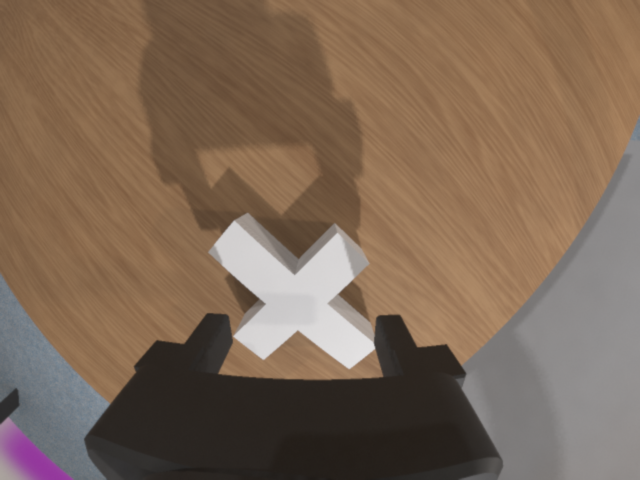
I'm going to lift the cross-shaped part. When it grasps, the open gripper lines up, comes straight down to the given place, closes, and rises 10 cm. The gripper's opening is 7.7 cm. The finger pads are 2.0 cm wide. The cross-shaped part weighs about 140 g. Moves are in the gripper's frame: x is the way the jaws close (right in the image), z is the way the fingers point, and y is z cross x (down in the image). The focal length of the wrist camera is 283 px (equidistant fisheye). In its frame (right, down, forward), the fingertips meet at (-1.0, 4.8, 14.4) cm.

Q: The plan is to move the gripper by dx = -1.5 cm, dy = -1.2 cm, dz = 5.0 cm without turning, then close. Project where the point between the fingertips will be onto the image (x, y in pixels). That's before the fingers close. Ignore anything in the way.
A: (284, 276)

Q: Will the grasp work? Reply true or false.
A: false

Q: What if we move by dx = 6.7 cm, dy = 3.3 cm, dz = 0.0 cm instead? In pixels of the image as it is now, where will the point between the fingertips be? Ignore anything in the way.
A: (415, 371)

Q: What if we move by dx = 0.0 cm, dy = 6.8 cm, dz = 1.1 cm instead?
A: (306, 403)

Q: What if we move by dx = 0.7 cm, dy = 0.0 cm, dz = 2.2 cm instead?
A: (315, 311)
